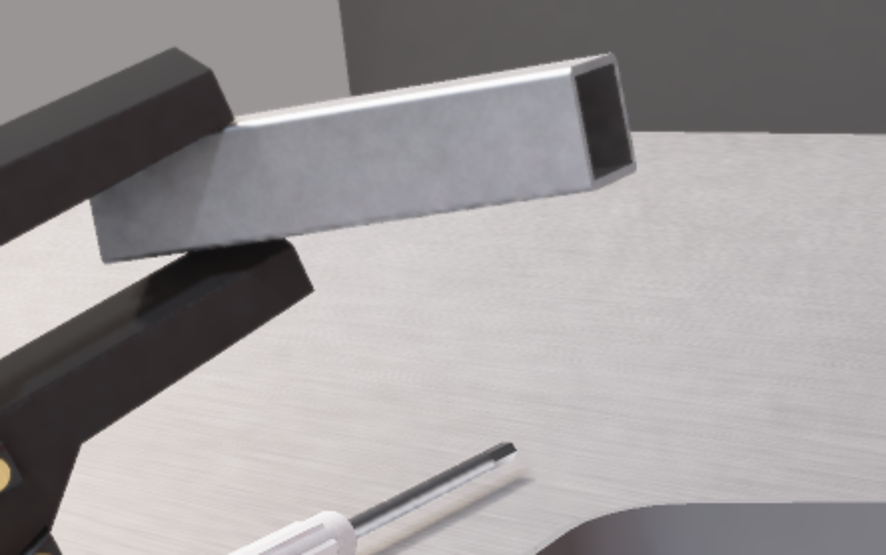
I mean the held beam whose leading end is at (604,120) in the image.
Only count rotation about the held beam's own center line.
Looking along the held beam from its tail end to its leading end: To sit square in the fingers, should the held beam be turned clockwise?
Yes

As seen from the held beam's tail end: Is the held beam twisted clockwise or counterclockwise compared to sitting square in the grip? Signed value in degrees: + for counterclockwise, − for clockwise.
+21.9
